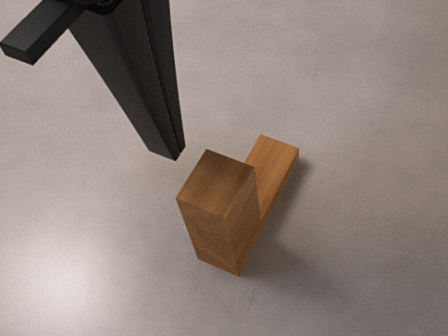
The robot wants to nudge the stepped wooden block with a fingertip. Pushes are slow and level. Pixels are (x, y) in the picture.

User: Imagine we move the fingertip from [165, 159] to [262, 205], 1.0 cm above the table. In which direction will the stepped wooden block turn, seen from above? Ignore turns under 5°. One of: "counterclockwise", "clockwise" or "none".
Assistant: clockwise

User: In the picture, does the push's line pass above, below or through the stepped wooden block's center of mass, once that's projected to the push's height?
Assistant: Above it

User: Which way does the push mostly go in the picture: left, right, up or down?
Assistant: right
